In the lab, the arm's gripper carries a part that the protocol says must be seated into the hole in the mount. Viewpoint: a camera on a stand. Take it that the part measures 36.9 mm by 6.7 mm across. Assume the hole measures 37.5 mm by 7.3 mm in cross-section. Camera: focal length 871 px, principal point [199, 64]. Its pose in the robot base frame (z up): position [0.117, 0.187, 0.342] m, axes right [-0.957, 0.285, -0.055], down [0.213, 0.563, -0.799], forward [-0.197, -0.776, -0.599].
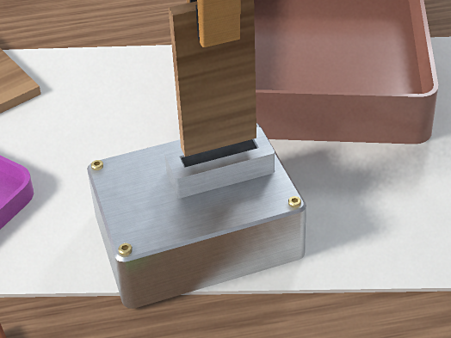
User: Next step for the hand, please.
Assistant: It's lined up and straight, so slide it straight in.
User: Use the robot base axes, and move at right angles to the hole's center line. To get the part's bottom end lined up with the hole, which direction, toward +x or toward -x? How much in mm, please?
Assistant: 0 mm
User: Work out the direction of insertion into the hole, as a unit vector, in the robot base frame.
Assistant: [0.00, 0.00, -1.00]
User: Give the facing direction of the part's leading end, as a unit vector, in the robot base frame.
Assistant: [0.00, 0.00, -1.00]
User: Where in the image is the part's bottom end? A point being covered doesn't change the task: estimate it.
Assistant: [218, 143]
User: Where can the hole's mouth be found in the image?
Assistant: [219, 152]
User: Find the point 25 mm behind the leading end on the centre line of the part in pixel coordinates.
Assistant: [216, 104]
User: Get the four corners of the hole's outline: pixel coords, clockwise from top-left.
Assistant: [180, 156], [252, 138], [257, 147], [185, 166]
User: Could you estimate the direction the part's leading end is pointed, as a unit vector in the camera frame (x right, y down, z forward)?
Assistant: [0.05, 0.80, 0.60]
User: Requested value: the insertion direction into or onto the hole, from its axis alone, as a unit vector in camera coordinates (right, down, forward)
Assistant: [0.05, 0.80, 0.60]
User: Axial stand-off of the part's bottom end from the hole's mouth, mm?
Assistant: 6 mm
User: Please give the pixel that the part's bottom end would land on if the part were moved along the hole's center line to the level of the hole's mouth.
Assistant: [219, 151]
